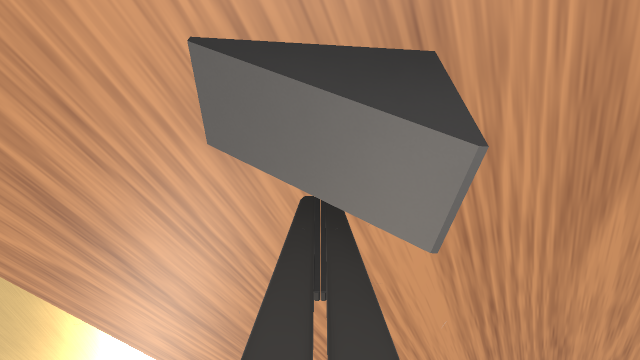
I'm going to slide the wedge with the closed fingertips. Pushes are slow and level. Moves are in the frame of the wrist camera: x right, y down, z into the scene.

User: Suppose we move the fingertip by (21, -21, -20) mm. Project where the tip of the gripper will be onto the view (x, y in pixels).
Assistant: (386, 136)

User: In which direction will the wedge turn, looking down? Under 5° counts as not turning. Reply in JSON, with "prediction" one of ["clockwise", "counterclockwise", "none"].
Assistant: {"prediction": "counterclockwise"}

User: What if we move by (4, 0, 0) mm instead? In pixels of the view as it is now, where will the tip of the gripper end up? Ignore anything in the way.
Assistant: (331, 199)
